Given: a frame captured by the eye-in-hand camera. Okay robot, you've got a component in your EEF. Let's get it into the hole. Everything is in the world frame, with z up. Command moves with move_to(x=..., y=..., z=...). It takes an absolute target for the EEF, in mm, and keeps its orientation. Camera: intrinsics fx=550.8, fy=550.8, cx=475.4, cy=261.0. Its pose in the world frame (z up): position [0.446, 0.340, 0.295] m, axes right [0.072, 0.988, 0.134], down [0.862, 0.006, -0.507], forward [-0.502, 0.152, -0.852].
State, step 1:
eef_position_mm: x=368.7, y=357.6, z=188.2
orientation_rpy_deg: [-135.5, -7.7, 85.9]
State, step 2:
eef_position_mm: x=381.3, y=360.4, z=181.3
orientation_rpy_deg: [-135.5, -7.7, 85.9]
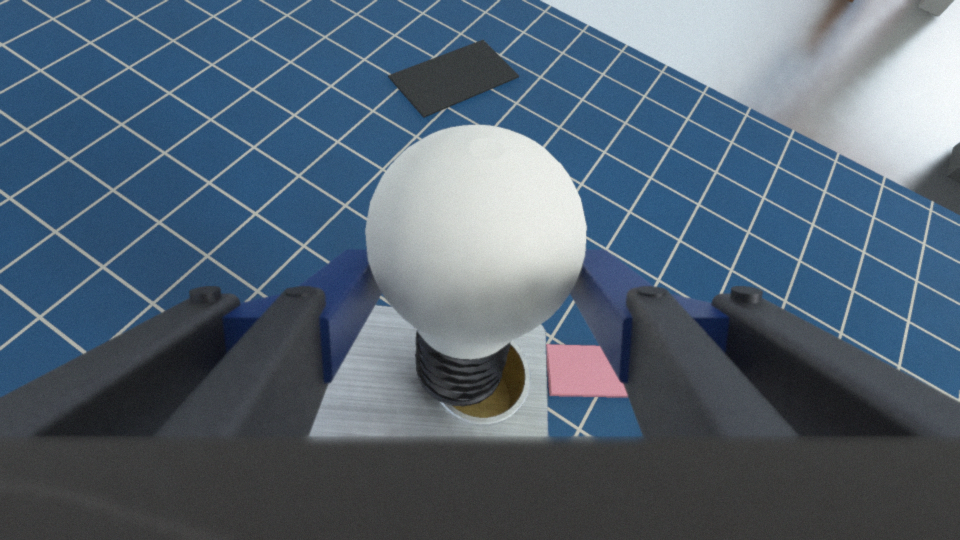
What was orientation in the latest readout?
[-135.5, -7.7, 85.9]
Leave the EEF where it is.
move_to(x=381.3, y=360.4, z=181.3)
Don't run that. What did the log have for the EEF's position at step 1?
x=368.7, y=357.6, z=188.2
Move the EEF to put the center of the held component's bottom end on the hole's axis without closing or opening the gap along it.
move_to(x=381.9, y=367.4, z=181.3)
